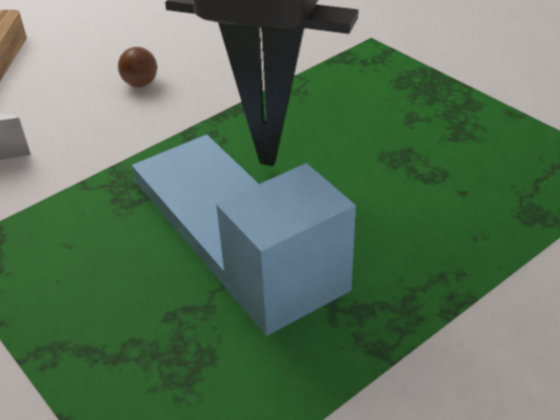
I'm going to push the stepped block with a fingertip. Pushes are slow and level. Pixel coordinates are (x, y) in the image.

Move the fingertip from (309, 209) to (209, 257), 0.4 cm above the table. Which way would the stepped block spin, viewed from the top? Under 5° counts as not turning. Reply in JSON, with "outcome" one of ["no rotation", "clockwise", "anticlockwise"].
{"outcome": "anticlockwise"}
